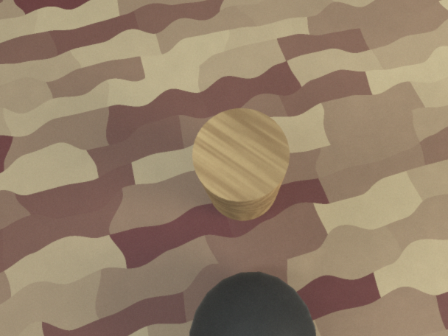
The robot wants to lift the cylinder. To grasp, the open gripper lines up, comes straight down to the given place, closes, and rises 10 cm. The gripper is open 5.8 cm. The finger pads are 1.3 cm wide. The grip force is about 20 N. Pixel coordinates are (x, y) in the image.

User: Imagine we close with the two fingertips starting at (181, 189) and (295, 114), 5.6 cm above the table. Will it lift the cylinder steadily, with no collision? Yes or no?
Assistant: Yes
